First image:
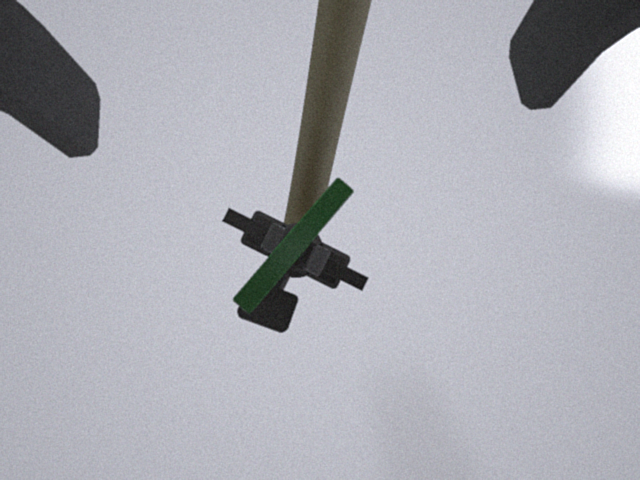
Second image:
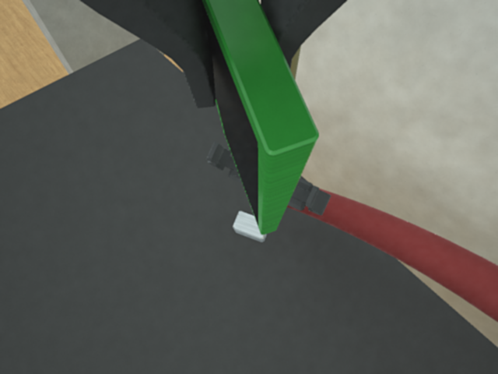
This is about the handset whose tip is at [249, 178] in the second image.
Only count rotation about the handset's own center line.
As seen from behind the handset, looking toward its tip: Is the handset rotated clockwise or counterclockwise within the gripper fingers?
Counterclockwise

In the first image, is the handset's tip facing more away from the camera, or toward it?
Toward

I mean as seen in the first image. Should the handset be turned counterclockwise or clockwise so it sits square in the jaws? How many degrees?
Counterclockwise, 13.9°
